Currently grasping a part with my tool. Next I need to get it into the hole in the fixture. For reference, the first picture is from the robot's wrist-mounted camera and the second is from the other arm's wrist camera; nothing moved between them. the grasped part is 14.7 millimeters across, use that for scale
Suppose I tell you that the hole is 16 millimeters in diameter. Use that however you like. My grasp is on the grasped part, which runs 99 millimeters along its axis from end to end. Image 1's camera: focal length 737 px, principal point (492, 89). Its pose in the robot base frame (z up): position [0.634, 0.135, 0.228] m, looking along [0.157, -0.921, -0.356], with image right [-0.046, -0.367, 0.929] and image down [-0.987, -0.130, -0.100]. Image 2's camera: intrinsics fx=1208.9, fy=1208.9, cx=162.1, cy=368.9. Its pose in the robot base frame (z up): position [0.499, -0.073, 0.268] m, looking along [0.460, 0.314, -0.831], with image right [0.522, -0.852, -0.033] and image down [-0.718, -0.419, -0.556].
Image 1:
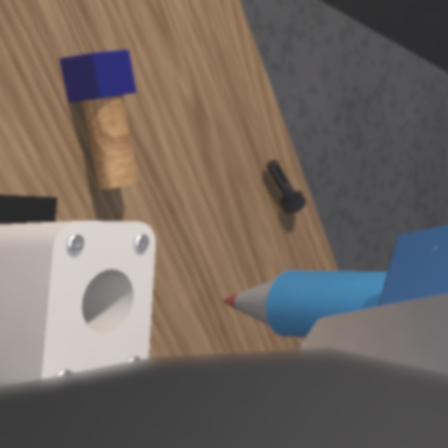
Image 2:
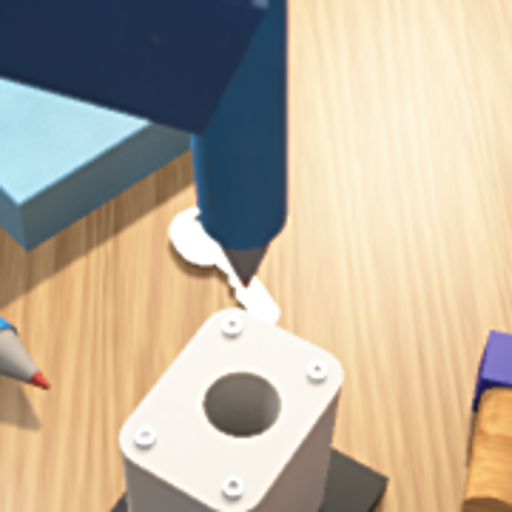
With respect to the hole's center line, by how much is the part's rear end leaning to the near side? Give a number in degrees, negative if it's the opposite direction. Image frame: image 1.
3

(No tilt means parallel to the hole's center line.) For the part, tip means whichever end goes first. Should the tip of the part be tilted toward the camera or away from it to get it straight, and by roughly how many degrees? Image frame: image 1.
Toward the camera, 3°

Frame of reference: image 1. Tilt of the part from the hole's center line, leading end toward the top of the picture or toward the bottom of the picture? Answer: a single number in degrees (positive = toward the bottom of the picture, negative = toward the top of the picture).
-1

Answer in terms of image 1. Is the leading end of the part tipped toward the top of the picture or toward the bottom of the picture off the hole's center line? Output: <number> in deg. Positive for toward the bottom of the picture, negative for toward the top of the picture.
-1
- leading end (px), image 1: (226, 300)
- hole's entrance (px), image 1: (108, 300)
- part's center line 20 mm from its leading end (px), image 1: (292, 303)
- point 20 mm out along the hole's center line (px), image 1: (167, 300)
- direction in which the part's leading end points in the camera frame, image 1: [-0.91, 0.09, 0.40]
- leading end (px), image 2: (245, 286)
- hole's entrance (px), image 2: (242, 404)
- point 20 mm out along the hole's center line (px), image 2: (244, 347)
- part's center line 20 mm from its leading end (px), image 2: (242, 210)
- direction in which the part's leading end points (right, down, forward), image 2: [0.08, 0.56, 0.82]
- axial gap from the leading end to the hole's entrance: 38.5 mm
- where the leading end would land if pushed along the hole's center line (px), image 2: (241, 403)
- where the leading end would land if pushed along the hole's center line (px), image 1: (107, 300)
